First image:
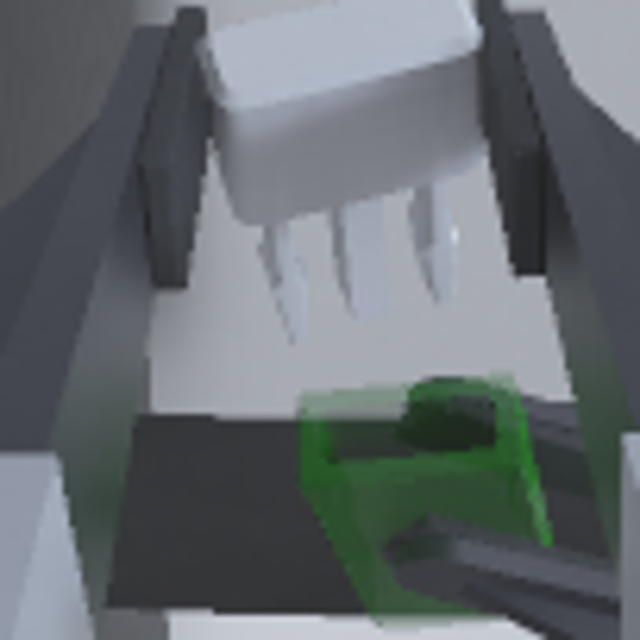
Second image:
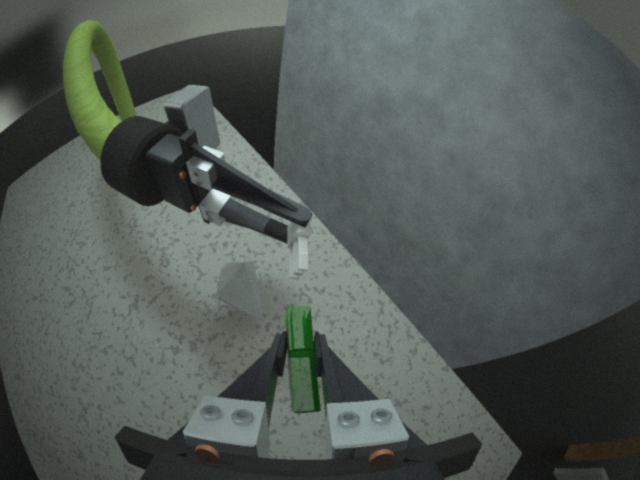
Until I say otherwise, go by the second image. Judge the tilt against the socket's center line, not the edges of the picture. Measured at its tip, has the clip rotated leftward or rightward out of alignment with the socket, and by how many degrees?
Leftward, 3°
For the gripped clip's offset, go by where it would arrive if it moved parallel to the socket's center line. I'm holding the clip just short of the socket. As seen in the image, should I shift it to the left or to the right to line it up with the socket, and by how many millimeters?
To the left, 2.2 mm
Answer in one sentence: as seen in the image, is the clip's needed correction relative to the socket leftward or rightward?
Its needed correction is leftward.
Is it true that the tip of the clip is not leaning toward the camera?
Yes
